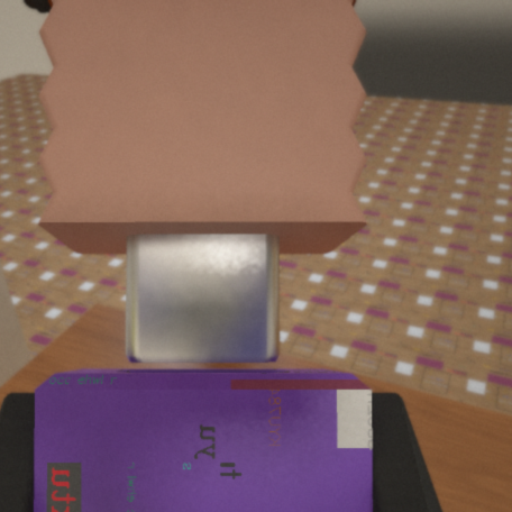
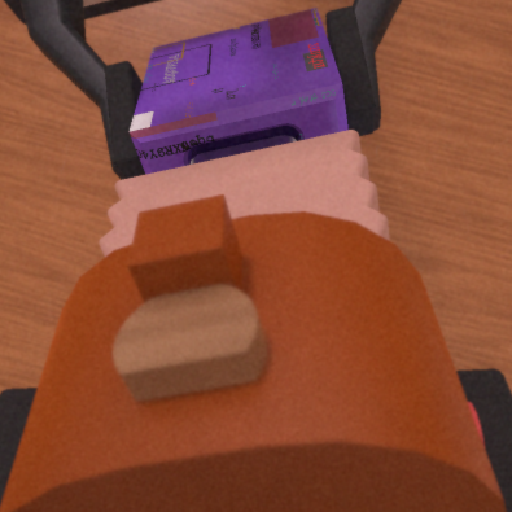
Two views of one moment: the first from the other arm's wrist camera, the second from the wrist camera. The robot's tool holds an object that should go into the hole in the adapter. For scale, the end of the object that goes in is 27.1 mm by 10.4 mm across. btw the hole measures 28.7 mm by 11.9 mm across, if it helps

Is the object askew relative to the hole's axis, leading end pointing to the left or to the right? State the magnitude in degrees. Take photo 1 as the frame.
0°
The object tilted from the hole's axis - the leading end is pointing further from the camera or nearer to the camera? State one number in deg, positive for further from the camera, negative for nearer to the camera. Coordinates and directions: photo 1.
0
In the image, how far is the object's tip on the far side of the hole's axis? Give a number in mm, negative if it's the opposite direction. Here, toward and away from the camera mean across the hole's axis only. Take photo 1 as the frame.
0.0
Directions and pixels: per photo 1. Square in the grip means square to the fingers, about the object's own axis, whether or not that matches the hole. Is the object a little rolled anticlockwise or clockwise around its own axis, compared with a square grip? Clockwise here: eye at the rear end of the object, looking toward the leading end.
anticlockwise
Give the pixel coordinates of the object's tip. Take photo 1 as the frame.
(202, 361)
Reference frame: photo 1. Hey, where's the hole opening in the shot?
(202, 370)
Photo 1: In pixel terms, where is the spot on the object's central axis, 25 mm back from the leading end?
(202, 223)
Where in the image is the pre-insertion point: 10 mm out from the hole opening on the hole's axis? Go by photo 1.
(202, 315)
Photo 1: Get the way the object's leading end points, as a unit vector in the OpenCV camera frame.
[0.00, 1.00, -0.02]
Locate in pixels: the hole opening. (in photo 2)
(245, 159)
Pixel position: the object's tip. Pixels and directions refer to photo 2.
(245, 162)
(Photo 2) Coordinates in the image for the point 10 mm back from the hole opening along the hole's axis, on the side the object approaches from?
(246, 179)
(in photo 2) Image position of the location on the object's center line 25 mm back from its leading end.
(247, 218)
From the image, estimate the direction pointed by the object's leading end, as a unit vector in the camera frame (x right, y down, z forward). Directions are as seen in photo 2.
[-0.04, -0.68, 0.74]
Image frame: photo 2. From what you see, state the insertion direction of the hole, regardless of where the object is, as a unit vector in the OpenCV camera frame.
[-0.03, -0.68, 0.74]
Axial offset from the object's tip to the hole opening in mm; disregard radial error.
1.6 mm
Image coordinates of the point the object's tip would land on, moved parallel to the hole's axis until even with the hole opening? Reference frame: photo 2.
(245, 159)
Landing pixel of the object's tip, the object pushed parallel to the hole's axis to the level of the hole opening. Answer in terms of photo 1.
(202, 370)
